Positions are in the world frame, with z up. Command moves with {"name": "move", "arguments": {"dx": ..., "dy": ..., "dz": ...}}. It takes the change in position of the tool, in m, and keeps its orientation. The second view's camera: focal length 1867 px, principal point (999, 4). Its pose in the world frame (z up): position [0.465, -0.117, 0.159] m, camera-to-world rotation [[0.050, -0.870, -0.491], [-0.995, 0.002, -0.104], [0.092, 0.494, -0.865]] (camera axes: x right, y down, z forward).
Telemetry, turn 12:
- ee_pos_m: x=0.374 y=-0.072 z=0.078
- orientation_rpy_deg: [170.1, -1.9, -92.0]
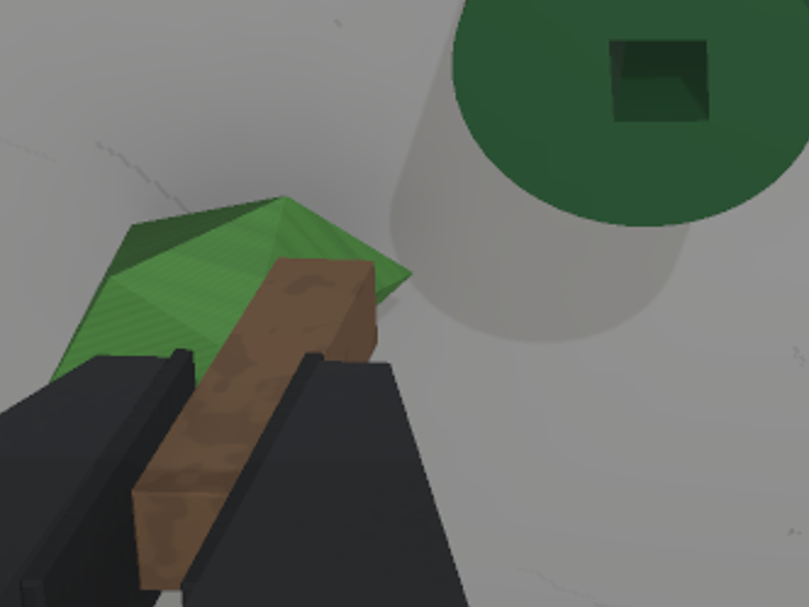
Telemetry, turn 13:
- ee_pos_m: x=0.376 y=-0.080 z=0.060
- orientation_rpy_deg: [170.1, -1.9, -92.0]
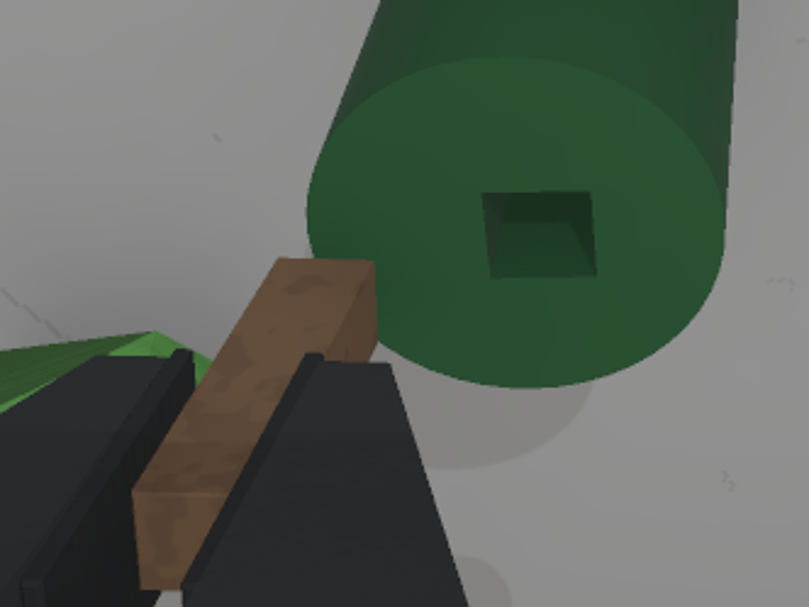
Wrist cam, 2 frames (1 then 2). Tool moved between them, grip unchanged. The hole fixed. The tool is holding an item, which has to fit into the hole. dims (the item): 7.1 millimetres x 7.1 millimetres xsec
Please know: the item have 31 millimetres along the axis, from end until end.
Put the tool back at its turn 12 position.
{"name": "move", "arguments": {"dx": -0.002, "dy": 0.008, "dz": 0.018}}
